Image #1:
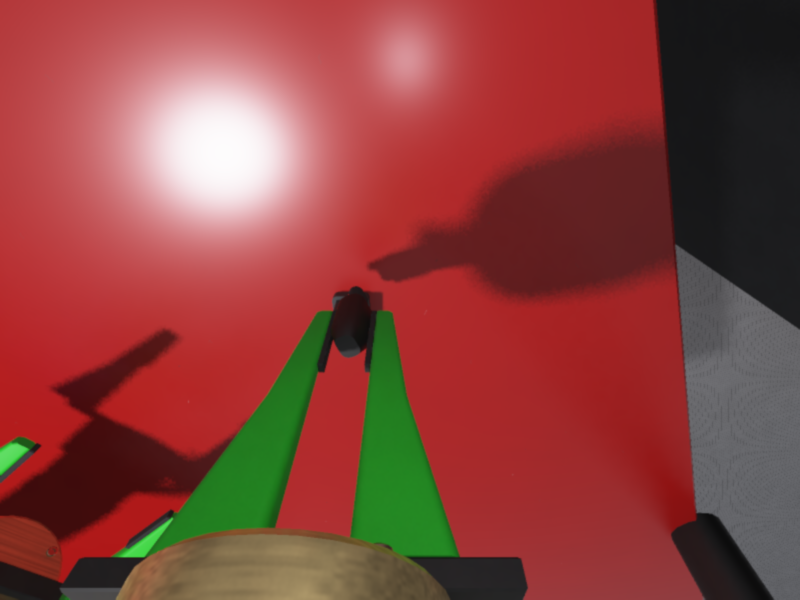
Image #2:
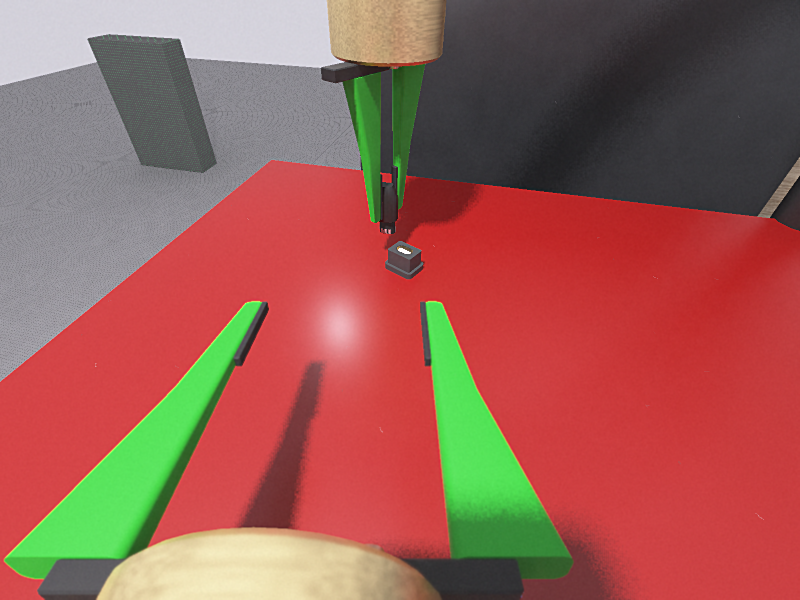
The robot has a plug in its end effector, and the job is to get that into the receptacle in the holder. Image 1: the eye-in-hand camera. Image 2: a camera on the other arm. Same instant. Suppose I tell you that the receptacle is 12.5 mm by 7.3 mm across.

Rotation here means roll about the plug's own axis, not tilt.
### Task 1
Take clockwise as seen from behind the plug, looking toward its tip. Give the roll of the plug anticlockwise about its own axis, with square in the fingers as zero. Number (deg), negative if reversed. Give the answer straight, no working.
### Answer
23
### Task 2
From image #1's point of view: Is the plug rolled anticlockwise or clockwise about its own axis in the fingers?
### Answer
anticlockwise
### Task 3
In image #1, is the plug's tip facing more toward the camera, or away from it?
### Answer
away
